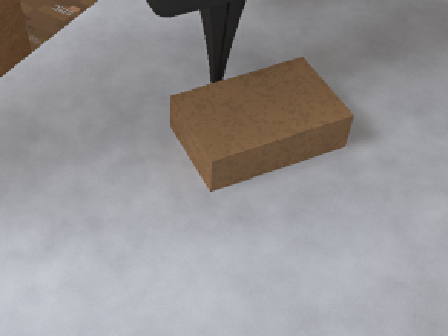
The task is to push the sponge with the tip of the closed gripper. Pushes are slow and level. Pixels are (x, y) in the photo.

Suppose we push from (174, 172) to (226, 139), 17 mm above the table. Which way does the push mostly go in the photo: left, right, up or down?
right

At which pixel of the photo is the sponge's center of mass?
(258, 121)

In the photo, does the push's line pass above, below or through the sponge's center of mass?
Through it

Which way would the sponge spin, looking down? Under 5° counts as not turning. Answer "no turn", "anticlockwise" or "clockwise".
no turn
